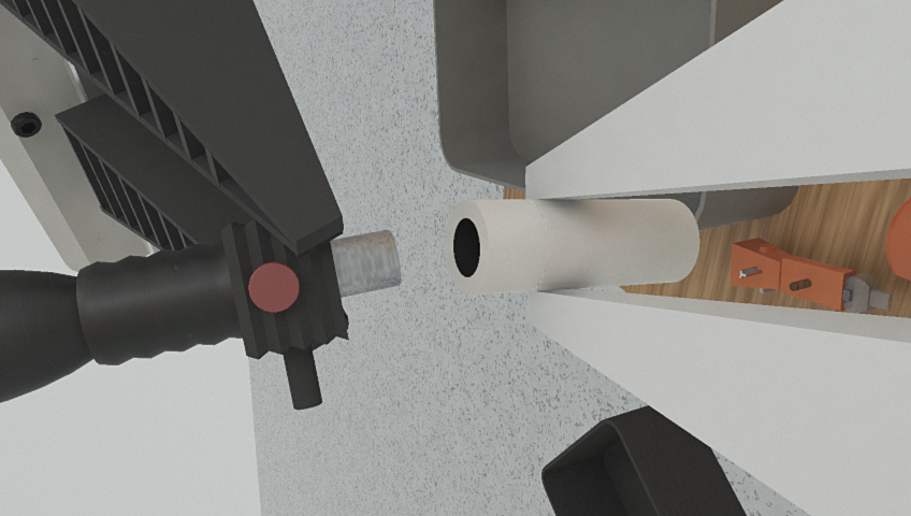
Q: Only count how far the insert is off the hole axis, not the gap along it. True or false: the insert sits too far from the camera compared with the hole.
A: False

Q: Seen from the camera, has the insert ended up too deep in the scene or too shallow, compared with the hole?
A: Too shallow

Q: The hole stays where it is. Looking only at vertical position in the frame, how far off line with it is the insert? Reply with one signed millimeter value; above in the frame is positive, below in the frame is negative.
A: -1 mm

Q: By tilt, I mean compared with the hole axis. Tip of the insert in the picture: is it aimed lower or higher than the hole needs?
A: higher

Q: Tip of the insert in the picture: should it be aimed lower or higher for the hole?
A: lower

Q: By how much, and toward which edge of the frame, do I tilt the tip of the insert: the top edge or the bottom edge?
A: 8.9° toward the bottom edge

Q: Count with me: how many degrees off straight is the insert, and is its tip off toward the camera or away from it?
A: 12.9 degrees, toward the camera.
